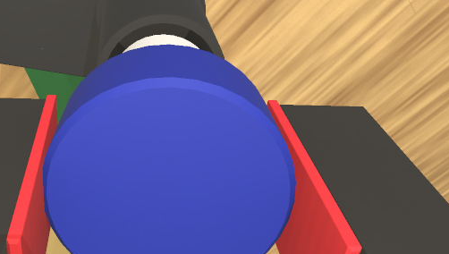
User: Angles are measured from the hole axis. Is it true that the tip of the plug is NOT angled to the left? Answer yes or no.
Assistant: yes
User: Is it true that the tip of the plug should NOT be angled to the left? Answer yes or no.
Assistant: no
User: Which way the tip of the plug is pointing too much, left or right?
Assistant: It points too much to the right.
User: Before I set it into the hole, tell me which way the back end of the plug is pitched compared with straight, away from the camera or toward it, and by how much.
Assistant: Toward the camera by 5.5°
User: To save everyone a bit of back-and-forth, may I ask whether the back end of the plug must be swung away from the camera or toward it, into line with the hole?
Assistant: Away
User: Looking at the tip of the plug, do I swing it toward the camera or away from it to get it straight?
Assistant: Toward
